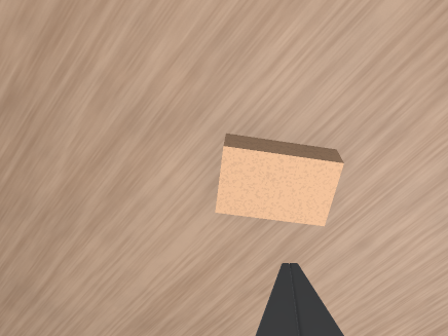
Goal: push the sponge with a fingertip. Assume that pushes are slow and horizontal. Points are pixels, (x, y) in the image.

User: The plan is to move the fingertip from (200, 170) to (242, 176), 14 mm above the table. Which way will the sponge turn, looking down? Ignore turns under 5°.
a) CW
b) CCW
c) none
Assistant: c
